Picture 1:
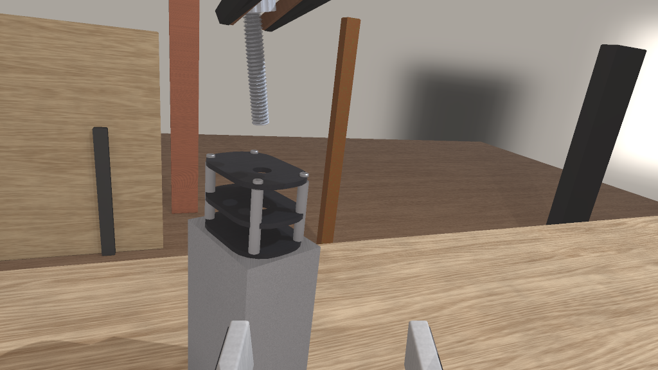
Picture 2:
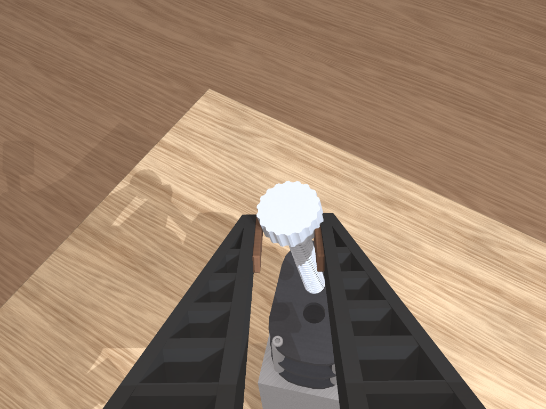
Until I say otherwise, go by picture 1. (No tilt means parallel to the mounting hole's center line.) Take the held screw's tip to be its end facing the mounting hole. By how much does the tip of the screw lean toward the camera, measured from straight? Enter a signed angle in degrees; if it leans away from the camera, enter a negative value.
-7°
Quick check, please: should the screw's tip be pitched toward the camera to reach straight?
Yes
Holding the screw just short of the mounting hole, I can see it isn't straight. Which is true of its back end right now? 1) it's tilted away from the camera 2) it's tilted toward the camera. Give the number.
2
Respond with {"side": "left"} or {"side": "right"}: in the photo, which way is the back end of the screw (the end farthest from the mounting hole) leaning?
{"side": "left"}
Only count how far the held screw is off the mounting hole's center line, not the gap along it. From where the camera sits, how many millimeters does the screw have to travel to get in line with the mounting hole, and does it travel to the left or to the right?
1.9 mm, to the right
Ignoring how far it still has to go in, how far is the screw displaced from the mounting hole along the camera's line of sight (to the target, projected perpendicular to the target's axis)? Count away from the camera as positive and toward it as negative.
+1.5 mm
